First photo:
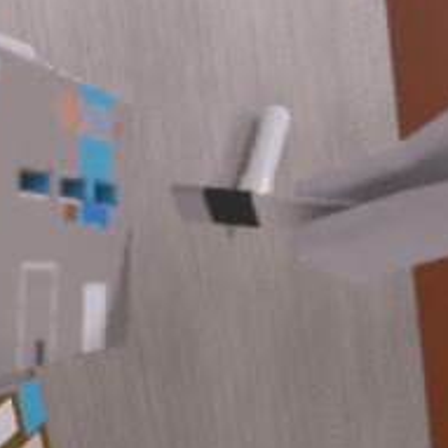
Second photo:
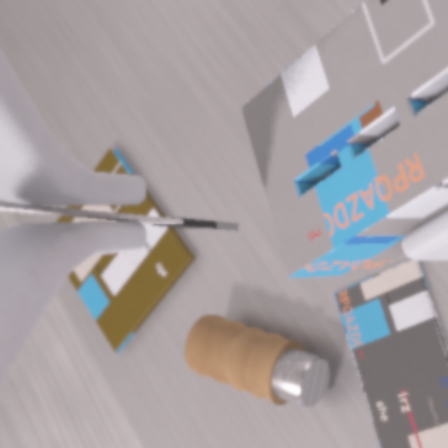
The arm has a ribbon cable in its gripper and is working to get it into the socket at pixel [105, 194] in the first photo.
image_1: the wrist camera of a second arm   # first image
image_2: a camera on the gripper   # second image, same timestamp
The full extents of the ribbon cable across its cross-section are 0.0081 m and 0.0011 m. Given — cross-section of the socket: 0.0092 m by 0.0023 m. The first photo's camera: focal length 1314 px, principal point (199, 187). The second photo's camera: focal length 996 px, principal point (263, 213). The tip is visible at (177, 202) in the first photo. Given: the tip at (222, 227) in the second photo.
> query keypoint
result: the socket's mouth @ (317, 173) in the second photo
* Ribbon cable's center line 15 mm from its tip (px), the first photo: (297, 213)
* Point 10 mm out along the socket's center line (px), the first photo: (194, 195)
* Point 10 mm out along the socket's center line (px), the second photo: (262, 171)
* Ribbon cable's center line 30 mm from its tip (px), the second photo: (42, 210)
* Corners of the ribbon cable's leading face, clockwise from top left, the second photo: (206, 223), (238, 223), (238, 230), (206, 230)
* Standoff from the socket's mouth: 0.0039 m
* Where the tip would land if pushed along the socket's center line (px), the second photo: (242, 226)
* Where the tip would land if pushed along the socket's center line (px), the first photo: (146, 201)
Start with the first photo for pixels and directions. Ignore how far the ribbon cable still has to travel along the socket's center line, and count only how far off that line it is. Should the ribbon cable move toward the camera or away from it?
toward
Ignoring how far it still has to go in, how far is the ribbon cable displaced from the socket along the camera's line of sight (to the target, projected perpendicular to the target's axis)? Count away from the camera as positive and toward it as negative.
+18.7 mm
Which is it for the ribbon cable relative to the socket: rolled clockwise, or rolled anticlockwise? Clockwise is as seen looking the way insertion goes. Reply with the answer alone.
Clockwise
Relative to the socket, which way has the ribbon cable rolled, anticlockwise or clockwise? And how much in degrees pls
Clockwise, 24°
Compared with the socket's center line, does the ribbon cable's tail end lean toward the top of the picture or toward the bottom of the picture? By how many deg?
Down, 4°
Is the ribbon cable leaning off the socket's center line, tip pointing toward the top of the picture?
Yes
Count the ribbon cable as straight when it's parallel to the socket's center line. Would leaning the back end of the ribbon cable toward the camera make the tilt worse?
Yes
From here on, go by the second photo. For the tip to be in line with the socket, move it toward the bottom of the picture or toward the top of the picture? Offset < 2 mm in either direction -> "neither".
Up
